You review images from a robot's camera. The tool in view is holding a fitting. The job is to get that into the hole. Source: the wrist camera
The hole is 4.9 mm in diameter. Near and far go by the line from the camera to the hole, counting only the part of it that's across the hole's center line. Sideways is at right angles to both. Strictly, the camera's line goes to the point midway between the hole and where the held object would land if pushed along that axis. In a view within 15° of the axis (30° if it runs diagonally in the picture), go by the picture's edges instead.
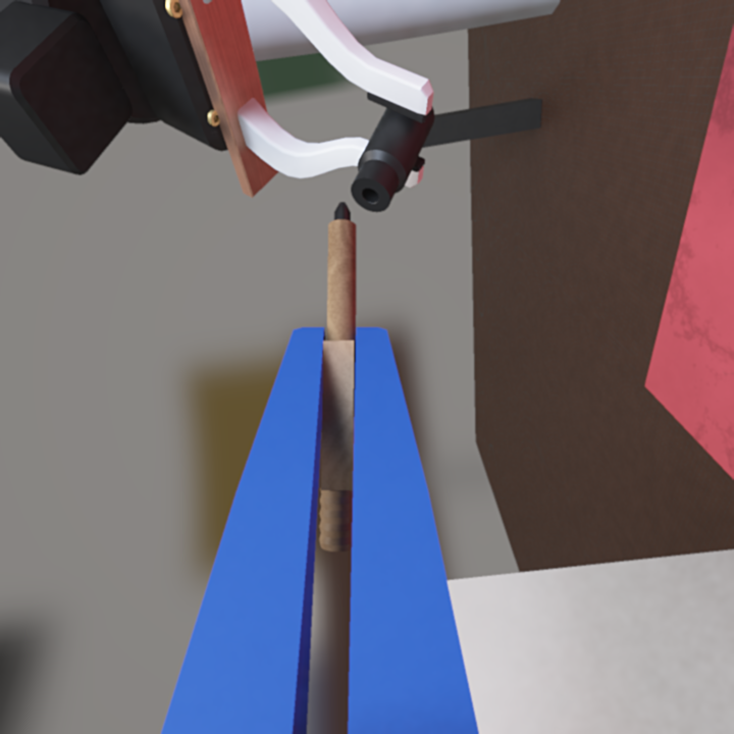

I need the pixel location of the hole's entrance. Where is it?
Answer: (370, 195)
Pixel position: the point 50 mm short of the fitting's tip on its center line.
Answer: (341, 399)
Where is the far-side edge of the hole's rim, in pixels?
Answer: (367, 201)
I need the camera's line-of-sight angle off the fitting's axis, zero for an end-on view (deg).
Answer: 62°
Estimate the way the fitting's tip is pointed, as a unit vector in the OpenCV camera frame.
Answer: [0.00, -0.99, 0.13]
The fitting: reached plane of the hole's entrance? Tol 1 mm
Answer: No
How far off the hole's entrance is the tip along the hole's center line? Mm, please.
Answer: 8 mm
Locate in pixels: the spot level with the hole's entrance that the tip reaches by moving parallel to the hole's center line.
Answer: (353, 182)
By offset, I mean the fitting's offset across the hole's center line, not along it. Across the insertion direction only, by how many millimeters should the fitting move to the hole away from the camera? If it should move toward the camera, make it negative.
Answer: +1 mm
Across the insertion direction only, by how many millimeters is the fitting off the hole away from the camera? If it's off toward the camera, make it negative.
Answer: -1 mm
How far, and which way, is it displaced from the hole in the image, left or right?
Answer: 5 mm left
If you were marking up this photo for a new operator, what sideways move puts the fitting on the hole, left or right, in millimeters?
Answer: Right, 5 mm
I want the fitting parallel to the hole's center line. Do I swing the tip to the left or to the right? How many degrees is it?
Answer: Right, 25°
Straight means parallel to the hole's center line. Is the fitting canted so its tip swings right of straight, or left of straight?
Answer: Left
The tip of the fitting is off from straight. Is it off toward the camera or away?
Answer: toward
